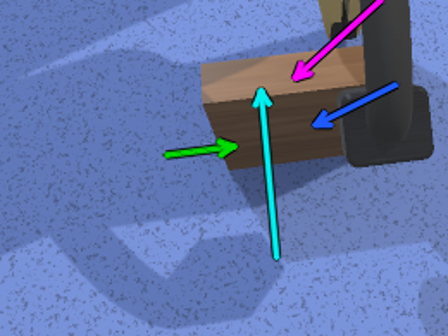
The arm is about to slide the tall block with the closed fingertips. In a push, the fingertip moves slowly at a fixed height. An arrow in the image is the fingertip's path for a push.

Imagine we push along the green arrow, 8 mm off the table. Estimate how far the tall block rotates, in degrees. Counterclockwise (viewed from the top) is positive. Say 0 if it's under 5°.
0
